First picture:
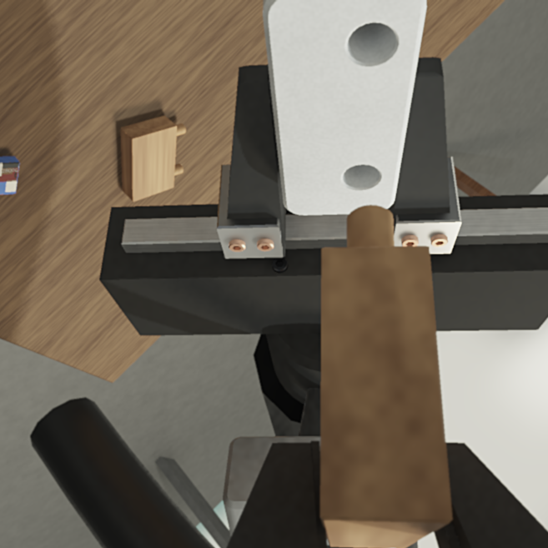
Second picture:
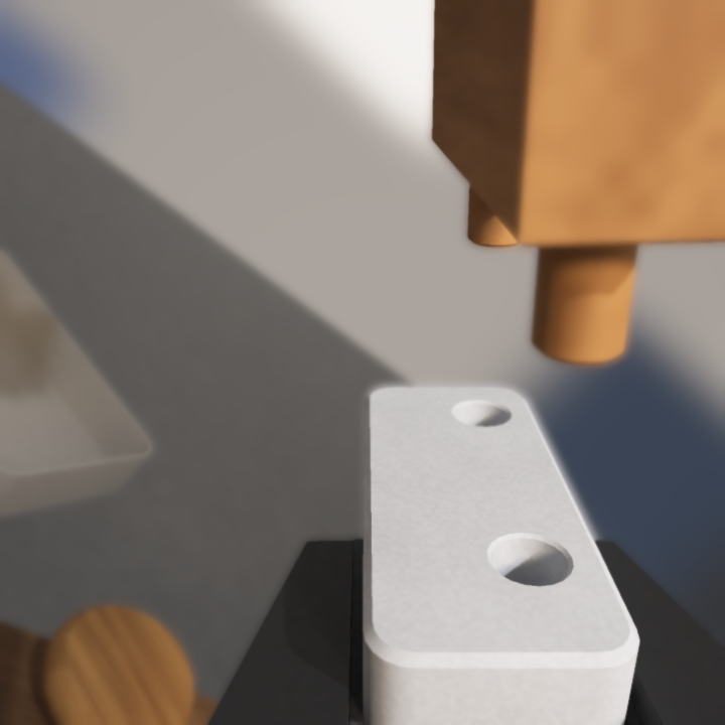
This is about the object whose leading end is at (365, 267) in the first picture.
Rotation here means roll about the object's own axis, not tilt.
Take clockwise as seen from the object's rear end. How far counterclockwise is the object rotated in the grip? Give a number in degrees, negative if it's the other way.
4
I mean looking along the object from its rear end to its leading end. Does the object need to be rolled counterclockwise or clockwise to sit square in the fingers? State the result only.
clockwise
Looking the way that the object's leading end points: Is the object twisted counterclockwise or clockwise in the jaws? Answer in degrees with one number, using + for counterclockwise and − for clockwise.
4
